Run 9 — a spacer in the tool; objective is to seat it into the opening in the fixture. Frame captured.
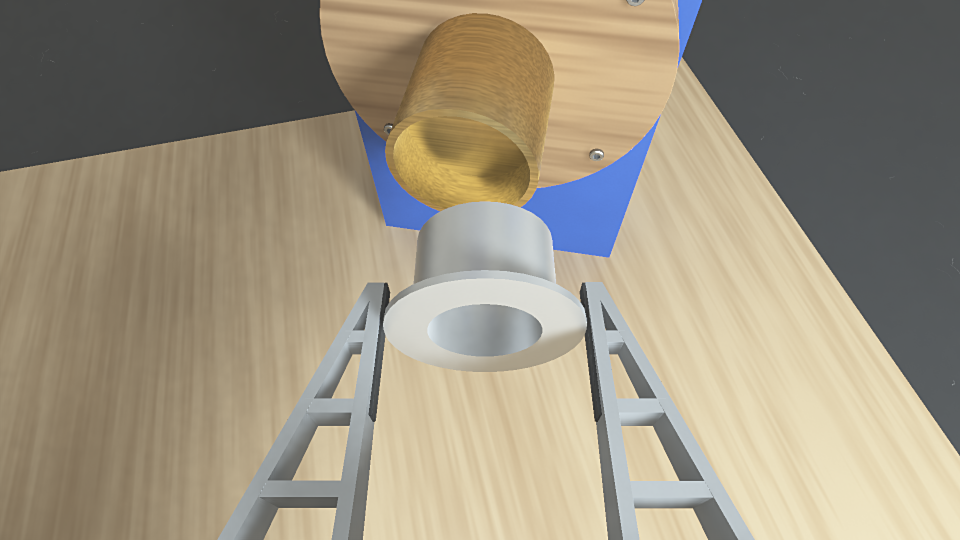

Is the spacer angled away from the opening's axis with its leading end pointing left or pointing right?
left
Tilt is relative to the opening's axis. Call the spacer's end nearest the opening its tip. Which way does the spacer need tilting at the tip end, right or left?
Right
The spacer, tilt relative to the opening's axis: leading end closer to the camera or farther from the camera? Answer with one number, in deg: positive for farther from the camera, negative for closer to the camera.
+4
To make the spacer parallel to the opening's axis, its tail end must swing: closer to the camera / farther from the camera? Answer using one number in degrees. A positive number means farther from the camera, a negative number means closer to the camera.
+4
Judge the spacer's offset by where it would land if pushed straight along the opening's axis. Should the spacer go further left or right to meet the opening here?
left
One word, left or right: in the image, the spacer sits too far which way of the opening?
right
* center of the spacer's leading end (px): (484, 245)
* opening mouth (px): (461, 170)
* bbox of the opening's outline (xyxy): [393, 116, 530, 213]
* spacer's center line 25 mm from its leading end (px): (484, 329)
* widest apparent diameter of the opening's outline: 140 px
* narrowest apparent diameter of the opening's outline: 92 px
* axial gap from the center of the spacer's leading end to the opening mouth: 23.7 mm
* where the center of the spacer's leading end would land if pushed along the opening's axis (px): (498, 178)
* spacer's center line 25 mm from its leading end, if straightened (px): (466, 329)
